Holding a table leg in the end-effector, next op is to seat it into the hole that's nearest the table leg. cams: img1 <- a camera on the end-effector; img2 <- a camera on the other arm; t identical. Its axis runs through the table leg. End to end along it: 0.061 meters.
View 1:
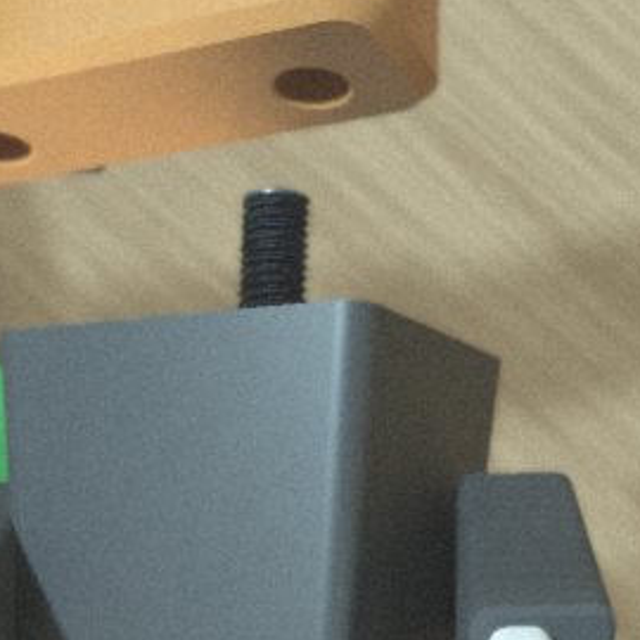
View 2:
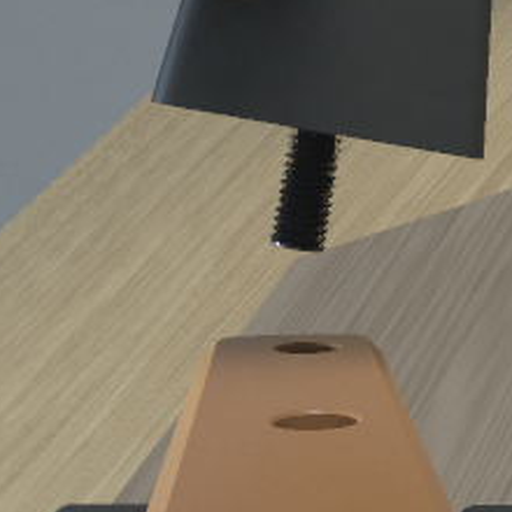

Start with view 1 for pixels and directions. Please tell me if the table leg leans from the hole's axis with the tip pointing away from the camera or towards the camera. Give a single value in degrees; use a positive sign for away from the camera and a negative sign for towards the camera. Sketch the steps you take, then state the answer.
If it were straight, the table leg would be seen about 64° from end-on
It's seen about 74° from end-on
Its tail end leans 74 - 64 = 10° away from the camera, so its tip points towards the camera
Answer: -10
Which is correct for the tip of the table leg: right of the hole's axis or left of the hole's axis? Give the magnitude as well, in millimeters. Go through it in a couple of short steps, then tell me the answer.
Tip at [276, 197], hole at [312, 88]
Gap along the axis ≈ 11.0 mm
Pushed straight in, it lands at [285, 87]
Its miss has a component of 26.6 px left
Scale that way ≈ 11.24 px/mm
Offset = 26.6 / 11.24 = 2.4 mm
Answer: 2.4 mm left
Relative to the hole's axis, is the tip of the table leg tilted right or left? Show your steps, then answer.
Tip at [276, 197]
30 mm back along its center line: [262, 563]
If it were straight, that would be at [247, 557]
The difference has a component of 14.9 px right
At about 13.25 px/mm, that's 14.9 / 13.25 = 1.1 mm
Its tail end leans asin(1.1 / 30) = 2° that way, so its tip points left
Answer: left
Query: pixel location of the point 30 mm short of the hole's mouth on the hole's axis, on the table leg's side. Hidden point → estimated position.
[289, 413]
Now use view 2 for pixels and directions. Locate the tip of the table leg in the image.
[297, 246]
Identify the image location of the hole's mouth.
[307, 347]
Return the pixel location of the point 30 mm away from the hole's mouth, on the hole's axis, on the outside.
[307, 66]
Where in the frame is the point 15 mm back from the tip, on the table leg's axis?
[321, 105]
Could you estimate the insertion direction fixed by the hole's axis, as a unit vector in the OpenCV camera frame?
[-0.01, 1.00, 0.04]
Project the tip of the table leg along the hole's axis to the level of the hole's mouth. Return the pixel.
[297, 351]
